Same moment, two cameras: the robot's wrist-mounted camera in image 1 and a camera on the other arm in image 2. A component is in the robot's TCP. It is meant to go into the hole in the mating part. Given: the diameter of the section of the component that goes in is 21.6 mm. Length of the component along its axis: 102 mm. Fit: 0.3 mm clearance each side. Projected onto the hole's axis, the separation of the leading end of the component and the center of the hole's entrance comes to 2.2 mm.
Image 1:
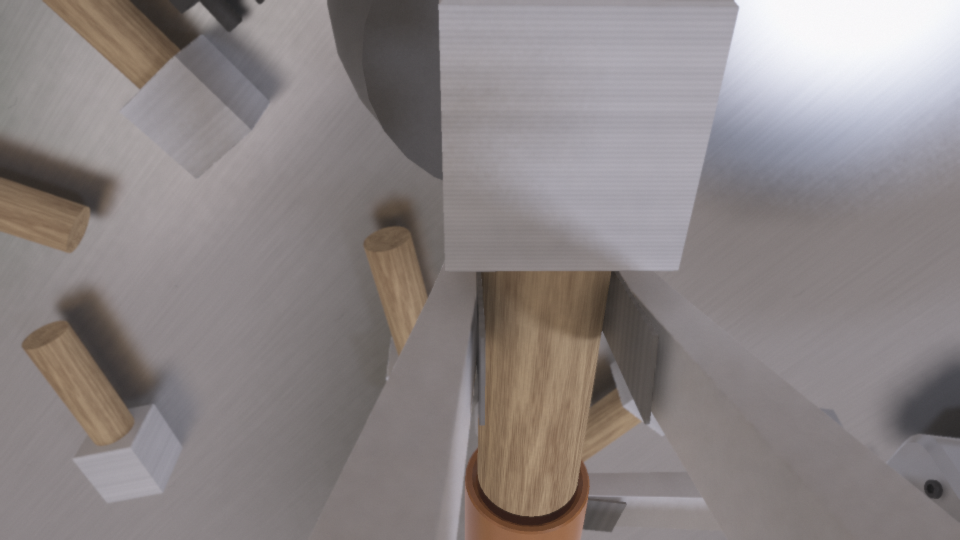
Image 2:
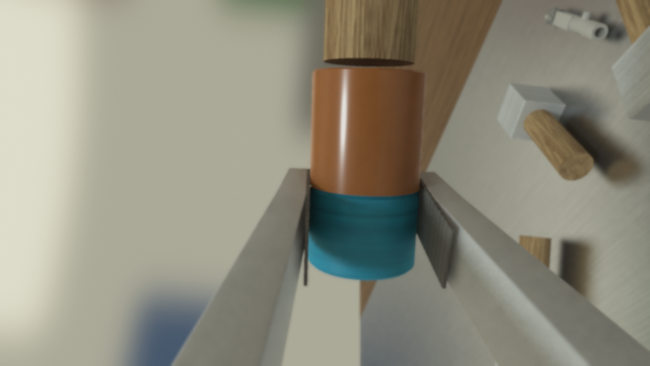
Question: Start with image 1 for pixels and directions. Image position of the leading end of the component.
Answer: [527, 471]
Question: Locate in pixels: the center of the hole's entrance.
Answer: [527, 476]
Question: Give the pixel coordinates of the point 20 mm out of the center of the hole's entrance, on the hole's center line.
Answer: [532, 415]
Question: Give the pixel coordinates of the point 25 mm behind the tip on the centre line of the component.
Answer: [534, 391]
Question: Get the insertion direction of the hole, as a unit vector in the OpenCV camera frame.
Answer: [-0.01, 0.80, 0.60]
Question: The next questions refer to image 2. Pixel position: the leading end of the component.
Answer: [368, 62]
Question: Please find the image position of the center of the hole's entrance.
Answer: [369, 72]
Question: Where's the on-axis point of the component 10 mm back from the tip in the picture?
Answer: [370, 18]
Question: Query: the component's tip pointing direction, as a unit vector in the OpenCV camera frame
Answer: [-0.03, 0.99, 0.16]
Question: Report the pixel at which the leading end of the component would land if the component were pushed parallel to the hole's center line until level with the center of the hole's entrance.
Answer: [368, 72]
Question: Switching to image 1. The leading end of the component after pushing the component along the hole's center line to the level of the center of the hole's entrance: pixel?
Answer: [527, 477]
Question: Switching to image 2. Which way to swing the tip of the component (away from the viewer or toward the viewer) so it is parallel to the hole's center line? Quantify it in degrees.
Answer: 0 deg
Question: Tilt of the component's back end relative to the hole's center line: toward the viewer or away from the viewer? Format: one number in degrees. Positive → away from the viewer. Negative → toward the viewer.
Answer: 0
